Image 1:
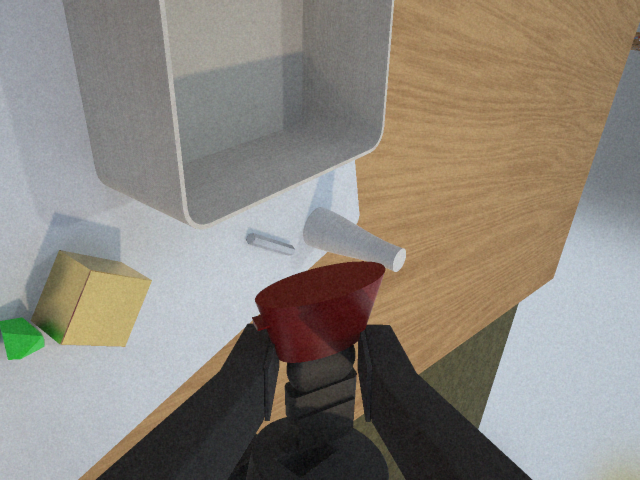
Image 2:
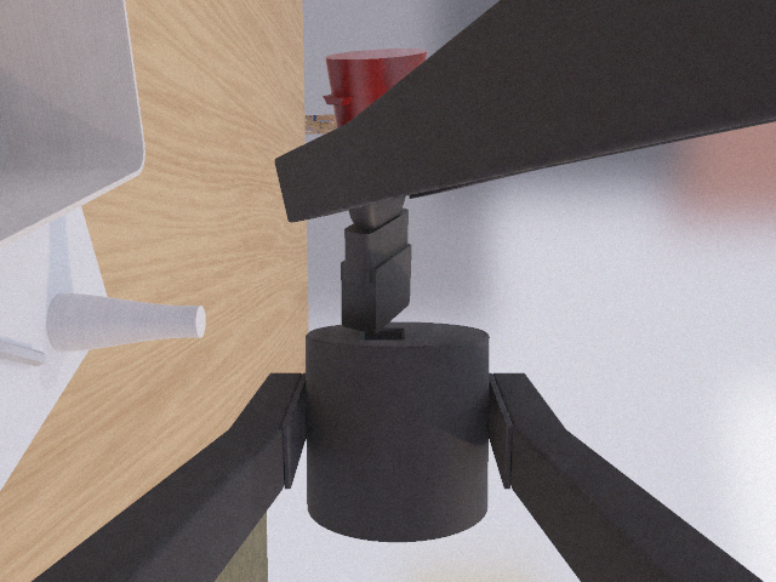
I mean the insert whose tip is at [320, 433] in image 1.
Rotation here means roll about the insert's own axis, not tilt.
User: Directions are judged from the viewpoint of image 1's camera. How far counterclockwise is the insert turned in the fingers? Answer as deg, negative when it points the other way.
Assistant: 26
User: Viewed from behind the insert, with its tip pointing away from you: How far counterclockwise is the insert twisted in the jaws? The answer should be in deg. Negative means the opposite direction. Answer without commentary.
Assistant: 26
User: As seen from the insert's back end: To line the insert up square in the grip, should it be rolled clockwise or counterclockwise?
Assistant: Clockwise
